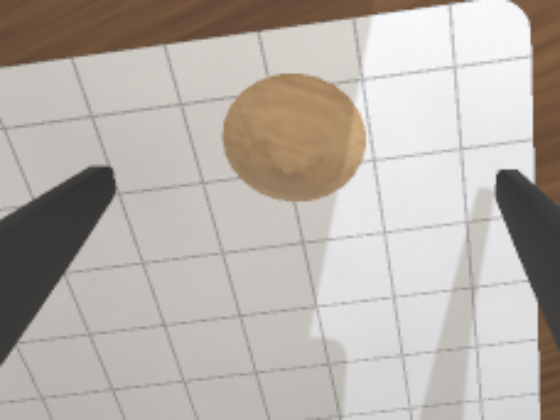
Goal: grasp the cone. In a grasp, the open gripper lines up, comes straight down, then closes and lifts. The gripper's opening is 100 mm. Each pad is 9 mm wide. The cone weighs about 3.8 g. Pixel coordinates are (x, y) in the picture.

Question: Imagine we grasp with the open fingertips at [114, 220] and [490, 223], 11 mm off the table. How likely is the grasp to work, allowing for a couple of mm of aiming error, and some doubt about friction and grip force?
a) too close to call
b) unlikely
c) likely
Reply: b
